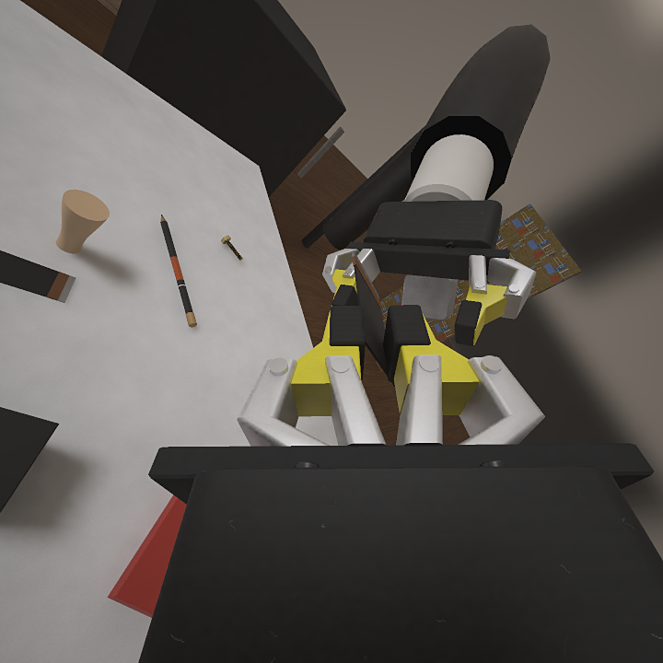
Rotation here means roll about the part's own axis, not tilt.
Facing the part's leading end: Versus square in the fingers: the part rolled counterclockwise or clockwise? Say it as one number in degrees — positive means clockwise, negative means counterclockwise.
27
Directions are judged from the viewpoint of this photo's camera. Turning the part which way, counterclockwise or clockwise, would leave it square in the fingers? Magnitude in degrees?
Clockwise, 27°
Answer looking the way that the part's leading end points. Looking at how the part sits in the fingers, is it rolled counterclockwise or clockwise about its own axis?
Counterclockwise
